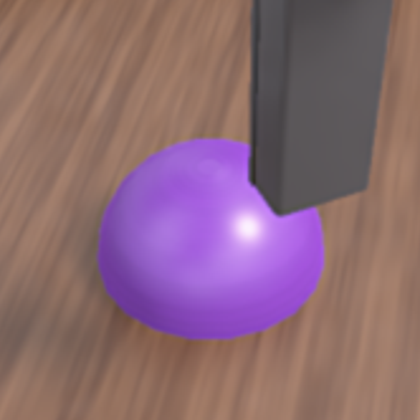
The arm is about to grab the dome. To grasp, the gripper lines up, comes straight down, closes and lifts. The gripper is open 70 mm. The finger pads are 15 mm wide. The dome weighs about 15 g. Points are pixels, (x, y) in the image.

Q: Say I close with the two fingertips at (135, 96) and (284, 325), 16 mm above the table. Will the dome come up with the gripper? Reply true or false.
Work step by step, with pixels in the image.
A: Way in: clear.
The fingers overlap it by 7 mm from their tips.
They meet a corner or a slope.
That's too steep for friction to hold.
Answer: false
